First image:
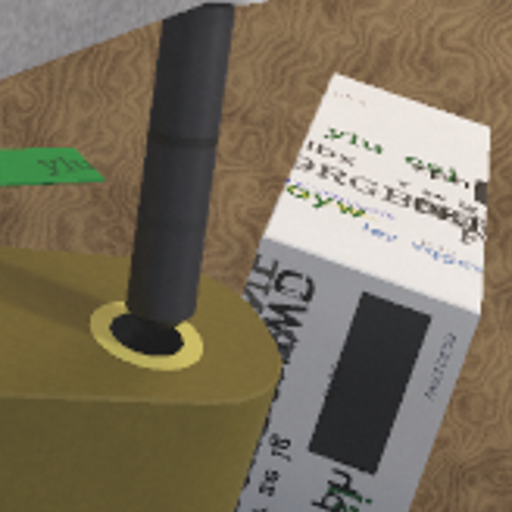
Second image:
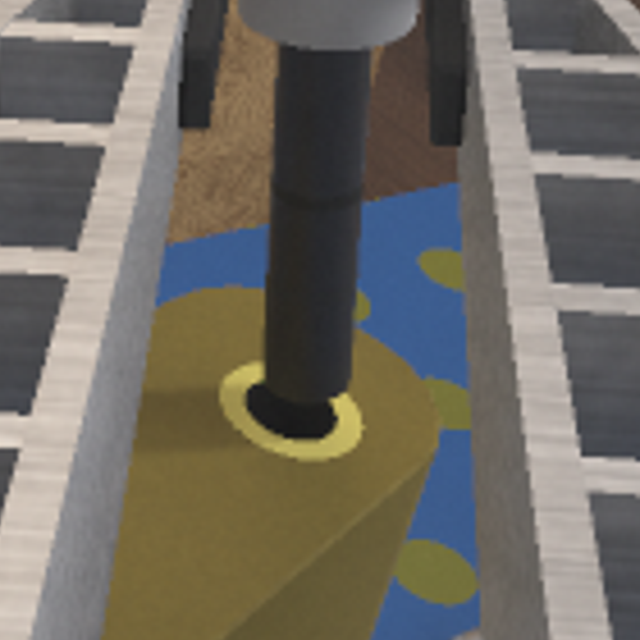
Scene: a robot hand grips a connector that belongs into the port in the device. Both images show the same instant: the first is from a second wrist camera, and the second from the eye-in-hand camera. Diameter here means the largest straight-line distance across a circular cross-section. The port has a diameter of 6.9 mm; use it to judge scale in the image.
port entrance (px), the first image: [146, 334]
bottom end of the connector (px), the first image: [159, 317]
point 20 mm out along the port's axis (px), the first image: [209, 135]
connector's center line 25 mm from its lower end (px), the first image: [195, 45]
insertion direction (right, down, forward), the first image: [-0.30, 0.93, 0.21]
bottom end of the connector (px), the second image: [305, 387]
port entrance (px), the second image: [290, 409]
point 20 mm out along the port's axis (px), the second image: [363, 177]
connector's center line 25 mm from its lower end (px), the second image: [322, 77]
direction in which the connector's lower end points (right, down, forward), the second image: [-0.02, 0.92, 0.39]
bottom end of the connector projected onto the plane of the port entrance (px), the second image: [298, 409]
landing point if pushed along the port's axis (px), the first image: [153, 337]
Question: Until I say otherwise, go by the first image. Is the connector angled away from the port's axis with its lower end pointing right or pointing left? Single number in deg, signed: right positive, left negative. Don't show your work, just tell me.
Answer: 10
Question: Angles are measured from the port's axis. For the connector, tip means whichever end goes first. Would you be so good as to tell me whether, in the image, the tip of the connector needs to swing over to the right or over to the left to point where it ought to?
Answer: It needs to swing 10° over to the left.
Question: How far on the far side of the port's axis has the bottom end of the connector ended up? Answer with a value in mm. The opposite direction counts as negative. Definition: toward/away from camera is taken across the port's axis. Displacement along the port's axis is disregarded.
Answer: 0
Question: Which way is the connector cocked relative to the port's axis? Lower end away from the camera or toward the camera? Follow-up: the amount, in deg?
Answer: toward, 7°
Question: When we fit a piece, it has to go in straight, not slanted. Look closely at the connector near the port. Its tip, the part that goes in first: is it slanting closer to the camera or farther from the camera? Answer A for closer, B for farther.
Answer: A
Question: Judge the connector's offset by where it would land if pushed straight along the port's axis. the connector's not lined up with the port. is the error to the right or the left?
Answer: to the right
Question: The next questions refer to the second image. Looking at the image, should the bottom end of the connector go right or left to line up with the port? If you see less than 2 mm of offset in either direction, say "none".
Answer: none
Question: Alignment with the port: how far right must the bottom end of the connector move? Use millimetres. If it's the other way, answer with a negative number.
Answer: -1
